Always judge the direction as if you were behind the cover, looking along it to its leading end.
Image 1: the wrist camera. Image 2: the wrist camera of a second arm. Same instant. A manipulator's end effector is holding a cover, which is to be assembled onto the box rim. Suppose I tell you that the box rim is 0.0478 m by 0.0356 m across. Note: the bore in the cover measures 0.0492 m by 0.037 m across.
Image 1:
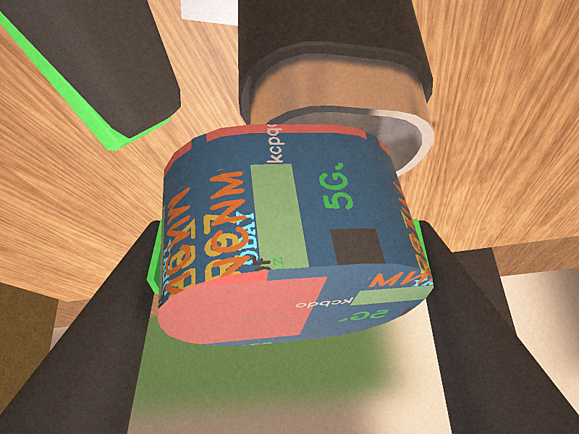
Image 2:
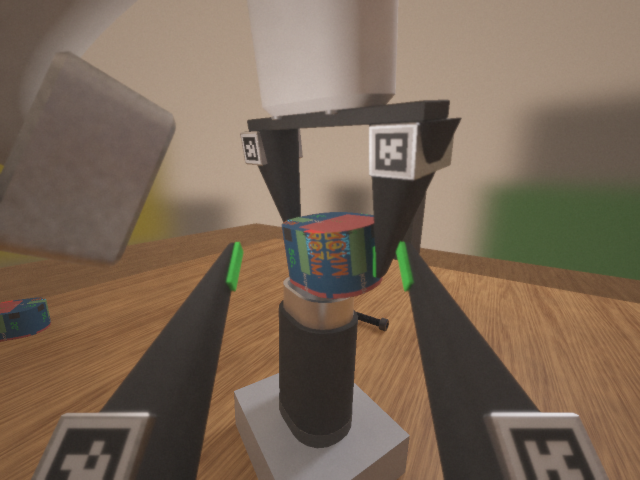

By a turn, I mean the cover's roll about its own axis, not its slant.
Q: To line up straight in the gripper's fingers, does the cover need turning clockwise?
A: no
